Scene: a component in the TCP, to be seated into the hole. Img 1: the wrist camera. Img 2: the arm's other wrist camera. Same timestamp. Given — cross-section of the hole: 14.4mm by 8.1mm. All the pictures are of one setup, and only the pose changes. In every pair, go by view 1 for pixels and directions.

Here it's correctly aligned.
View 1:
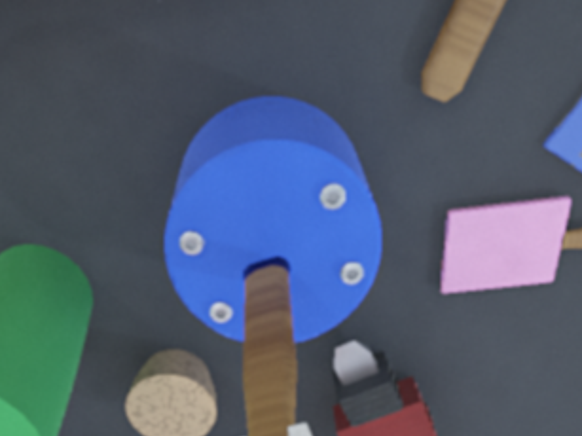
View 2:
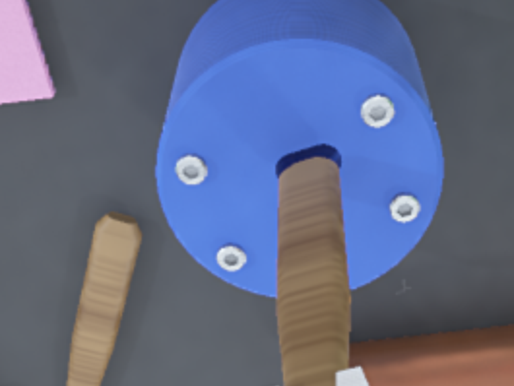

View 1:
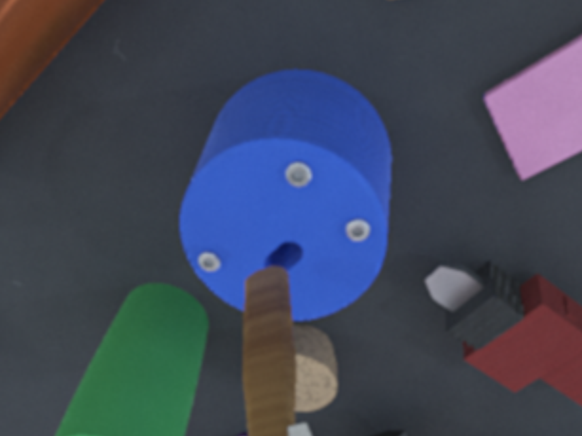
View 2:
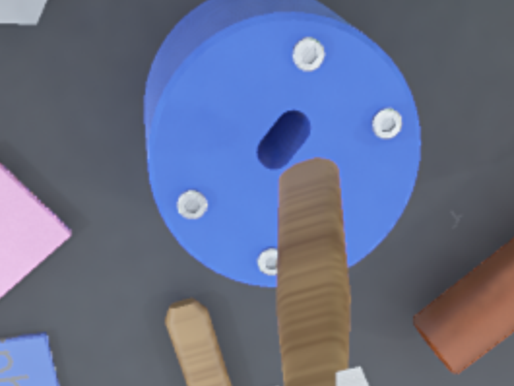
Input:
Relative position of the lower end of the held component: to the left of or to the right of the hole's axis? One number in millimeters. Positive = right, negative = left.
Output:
-3.8
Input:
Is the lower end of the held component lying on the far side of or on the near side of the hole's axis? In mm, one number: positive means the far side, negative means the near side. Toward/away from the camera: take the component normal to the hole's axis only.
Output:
-2.3
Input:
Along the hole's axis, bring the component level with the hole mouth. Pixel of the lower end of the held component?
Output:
[272, 249]

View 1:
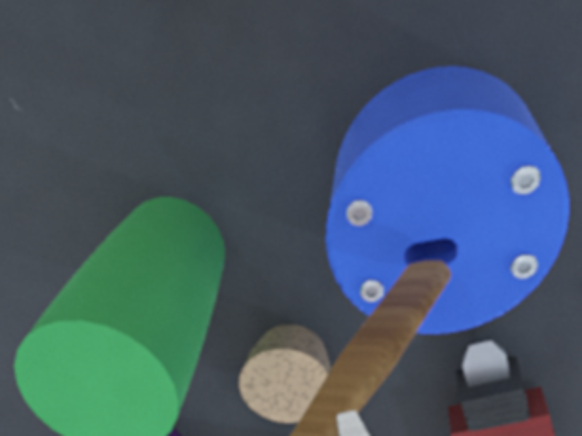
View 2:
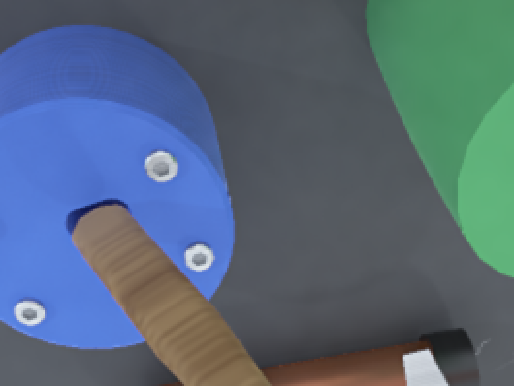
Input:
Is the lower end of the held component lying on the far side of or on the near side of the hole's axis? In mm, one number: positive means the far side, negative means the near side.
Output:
2.2
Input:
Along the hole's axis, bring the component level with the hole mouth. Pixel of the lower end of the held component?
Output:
[431, 261]

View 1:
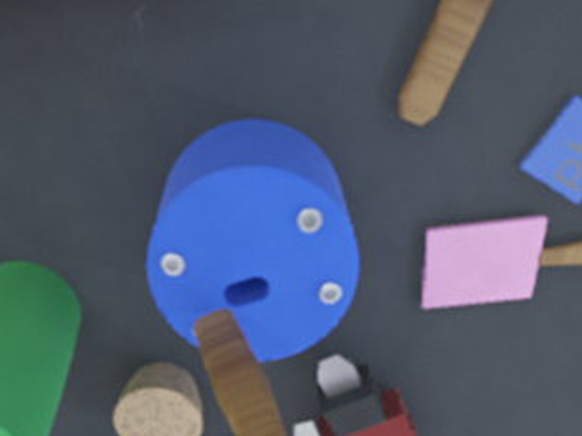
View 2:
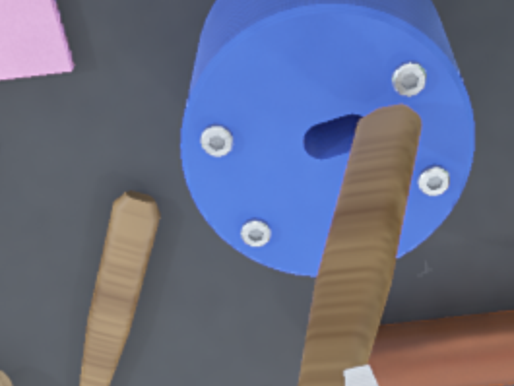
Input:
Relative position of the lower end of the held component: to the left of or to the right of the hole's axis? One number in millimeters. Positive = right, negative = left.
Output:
-10.0
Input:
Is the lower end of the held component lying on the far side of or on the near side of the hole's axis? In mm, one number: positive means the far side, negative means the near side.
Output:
7.5
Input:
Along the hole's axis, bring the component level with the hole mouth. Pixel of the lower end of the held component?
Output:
[212, 311]

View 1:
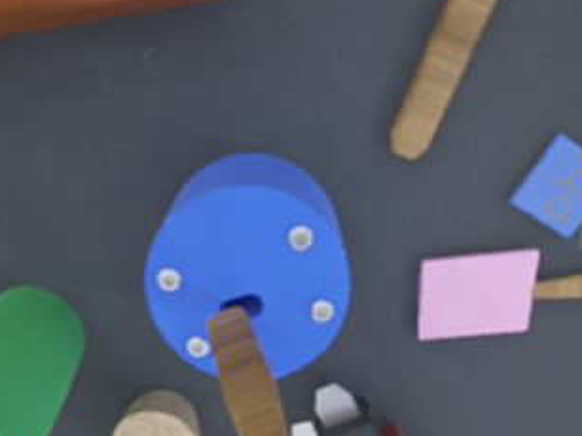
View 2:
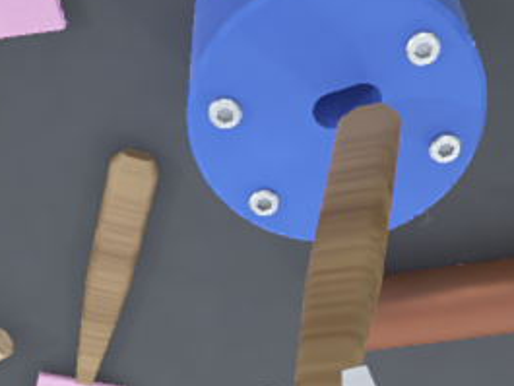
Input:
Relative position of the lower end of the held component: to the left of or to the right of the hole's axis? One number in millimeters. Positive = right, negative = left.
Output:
-4.3
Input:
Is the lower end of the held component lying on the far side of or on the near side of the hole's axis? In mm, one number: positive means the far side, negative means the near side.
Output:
1.5
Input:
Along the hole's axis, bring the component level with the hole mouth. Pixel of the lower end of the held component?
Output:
[226, 311]

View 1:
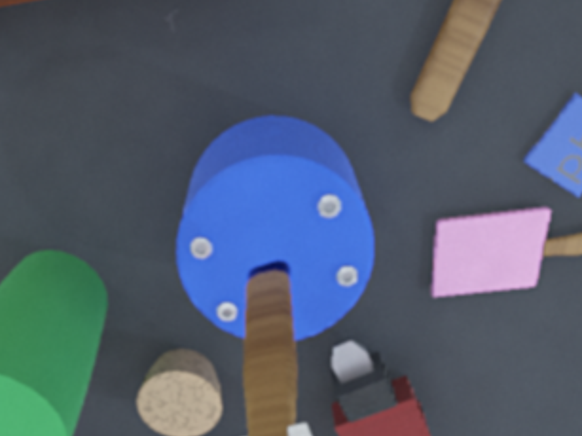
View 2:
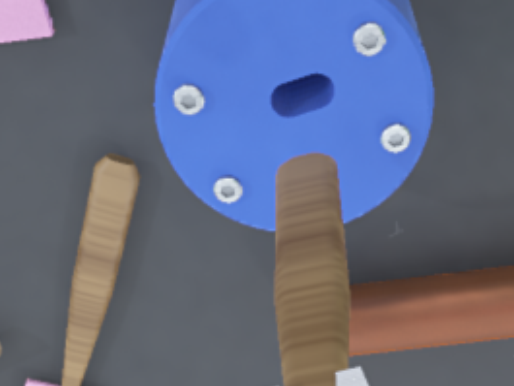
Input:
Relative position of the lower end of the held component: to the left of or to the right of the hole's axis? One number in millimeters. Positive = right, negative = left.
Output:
-0.3
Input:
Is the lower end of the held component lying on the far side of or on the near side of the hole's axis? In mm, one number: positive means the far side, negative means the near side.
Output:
-7.1
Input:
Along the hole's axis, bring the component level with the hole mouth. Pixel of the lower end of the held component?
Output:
[267, 253]
